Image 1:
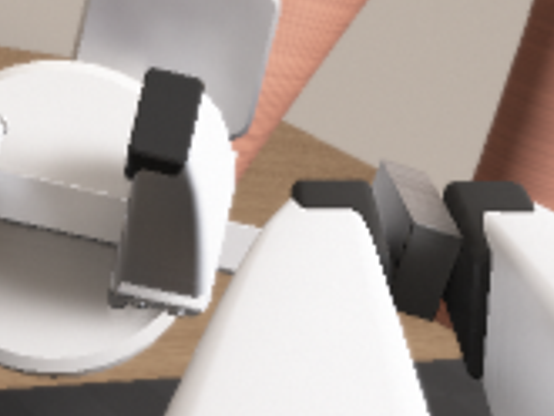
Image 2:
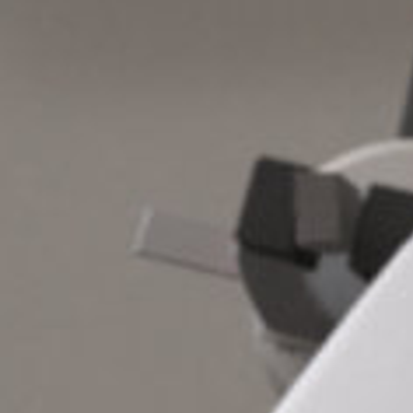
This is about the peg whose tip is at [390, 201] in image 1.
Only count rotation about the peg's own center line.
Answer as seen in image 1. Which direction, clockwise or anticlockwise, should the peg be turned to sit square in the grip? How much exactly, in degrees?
18 degrees anticlockwise
